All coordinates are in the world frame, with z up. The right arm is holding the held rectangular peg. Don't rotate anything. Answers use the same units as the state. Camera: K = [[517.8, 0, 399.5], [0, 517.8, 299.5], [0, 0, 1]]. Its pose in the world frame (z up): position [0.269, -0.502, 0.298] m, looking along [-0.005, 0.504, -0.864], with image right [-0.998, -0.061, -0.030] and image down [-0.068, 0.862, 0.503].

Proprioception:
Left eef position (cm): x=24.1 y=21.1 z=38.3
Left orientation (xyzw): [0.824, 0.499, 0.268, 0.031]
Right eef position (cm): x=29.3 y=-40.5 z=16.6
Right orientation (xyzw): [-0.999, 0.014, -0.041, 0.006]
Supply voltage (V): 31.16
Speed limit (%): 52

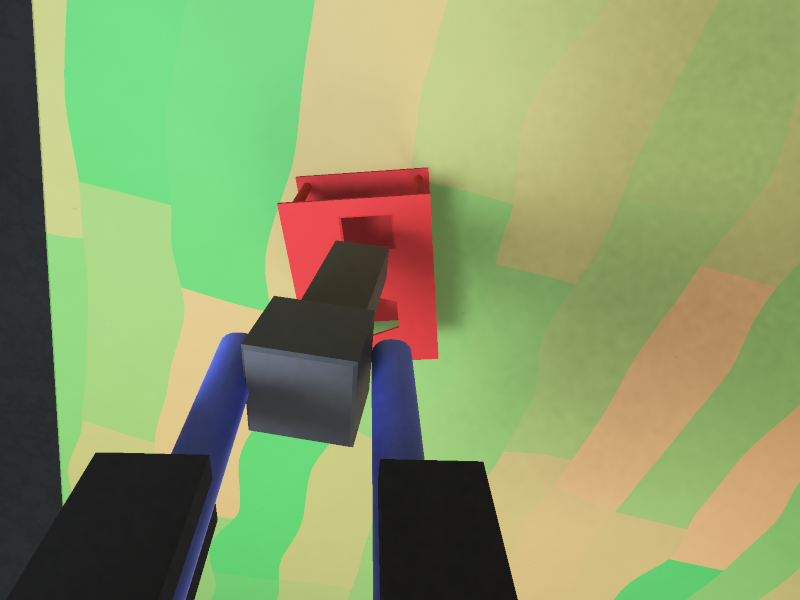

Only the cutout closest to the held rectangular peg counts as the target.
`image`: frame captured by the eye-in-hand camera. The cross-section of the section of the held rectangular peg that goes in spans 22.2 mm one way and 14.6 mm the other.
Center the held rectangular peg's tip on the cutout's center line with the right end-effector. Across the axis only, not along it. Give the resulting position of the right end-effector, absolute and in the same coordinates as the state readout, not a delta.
x=29.3 y=-40.4 z=16.6
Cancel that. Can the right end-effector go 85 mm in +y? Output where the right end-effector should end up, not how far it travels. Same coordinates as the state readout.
x=29.3 y=-32.0 z=16.6
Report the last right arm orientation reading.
[-0.999, 0.014, -0.041, 0.006]
